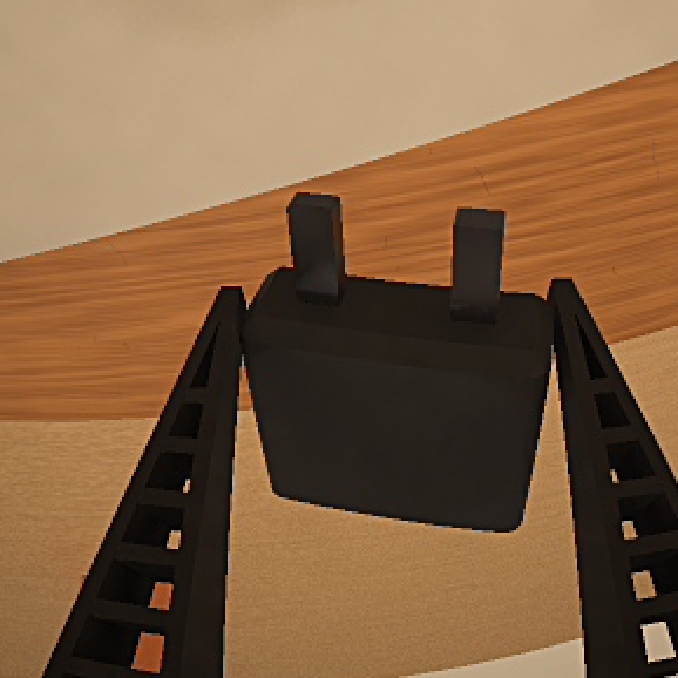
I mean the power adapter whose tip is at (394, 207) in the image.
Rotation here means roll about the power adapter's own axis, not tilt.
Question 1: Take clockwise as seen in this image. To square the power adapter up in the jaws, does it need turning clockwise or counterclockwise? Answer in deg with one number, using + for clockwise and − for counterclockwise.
-13

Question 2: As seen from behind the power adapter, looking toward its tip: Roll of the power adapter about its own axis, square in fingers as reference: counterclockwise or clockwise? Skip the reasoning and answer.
Counterclockwise
